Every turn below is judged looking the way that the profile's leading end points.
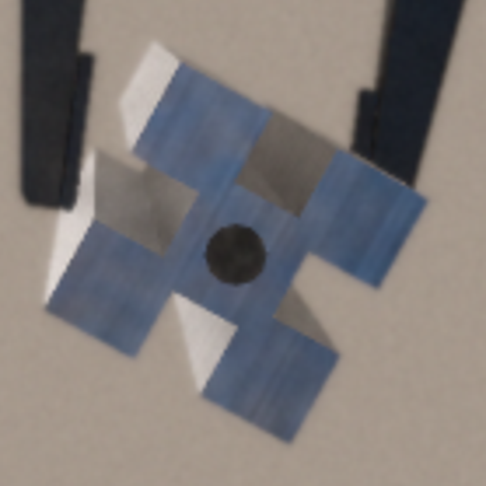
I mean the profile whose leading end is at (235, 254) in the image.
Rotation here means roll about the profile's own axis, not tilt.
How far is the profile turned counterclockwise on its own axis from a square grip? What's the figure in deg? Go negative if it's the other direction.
21
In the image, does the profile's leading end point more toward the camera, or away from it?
Toward
